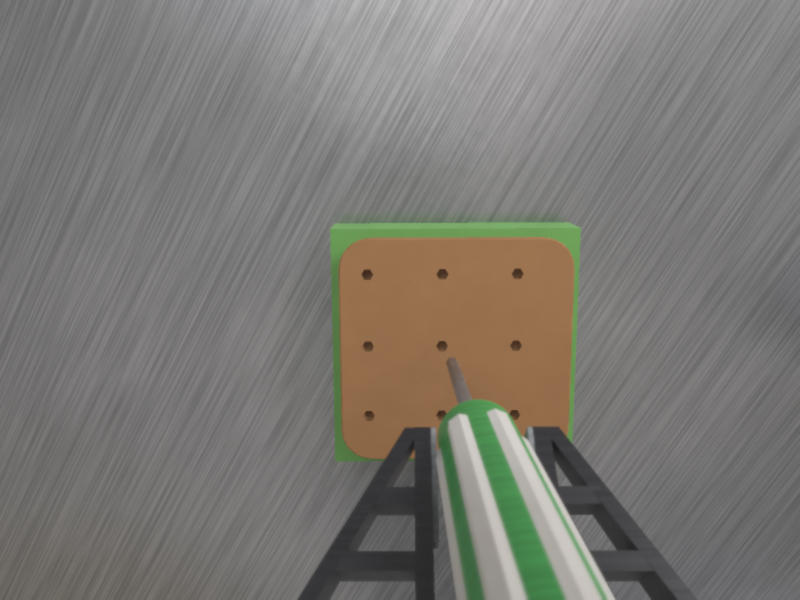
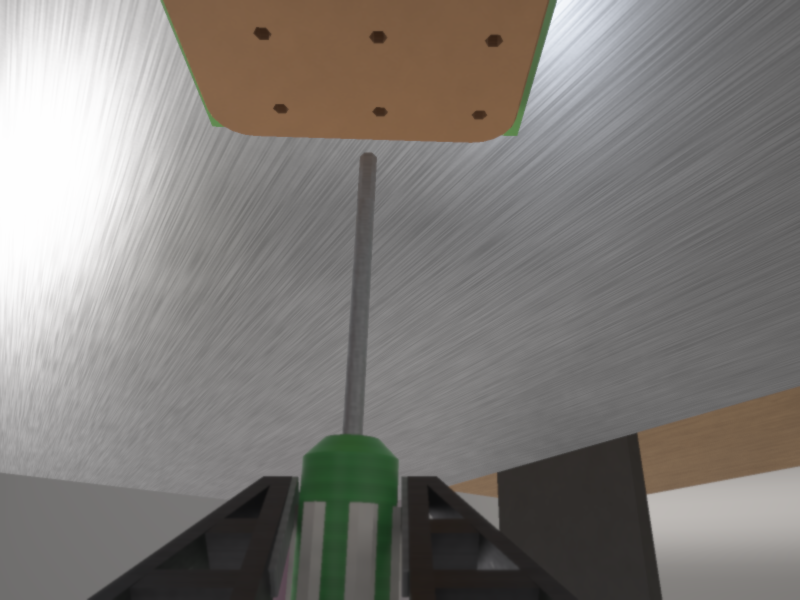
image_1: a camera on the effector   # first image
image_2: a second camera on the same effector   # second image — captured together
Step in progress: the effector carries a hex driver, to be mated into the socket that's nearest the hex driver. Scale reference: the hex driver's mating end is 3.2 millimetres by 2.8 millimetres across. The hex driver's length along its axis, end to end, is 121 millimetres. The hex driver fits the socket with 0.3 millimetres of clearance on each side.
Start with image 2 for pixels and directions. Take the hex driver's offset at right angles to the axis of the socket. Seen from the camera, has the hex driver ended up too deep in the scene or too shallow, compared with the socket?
Too deep
